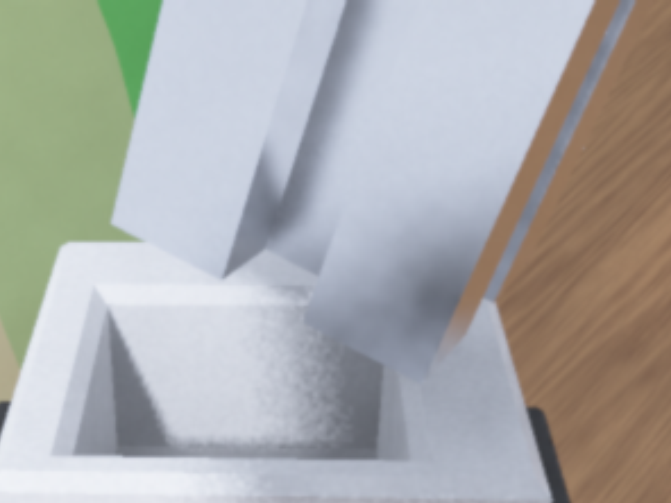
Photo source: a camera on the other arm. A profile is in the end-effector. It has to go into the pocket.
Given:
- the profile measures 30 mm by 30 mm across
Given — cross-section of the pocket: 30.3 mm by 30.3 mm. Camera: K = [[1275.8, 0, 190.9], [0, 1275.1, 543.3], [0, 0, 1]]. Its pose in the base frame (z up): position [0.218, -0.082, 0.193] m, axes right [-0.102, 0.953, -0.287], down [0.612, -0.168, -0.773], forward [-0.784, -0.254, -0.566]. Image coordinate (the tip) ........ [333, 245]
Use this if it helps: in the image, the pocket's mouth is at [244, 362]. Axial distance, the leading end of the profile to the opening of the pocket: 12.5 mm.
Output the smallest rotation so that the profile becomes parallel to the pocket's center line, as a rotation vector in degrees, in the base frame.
[16, -2, 0]
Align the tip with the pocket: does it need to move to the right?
no
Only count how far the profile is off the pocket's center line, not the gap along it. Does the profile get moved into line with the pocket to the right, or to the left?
left
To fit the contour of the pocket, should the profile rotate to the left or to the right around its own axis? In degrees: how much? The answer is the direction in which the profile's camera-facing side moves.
right, 26°
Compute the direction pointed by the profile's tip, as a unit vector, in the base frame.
[-0.03, -0.52, -0.85]
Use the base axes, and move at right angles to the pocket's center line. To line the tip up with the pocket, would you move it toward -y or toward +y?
-y
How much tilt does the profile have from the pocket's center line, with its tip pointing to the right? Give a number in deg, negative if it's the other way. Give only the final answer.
-16
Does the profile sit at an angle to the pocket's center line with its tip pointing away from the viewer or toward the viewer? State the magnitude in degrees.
away, 2°
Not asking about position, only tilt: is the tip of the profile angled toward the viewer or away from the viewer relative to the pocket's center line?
away
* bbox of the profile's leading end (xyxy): [111, 136, 527, 384]
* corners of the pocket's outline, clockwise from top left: [106, 290], [389, 292], [413, 450], [70, 446]
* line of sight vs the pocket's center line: 60°
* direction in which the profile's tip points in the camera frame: [-0.25, 0.73, 0.64]
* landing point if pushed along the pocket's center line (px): [327, 364]
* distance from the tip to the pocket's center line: 8 mm
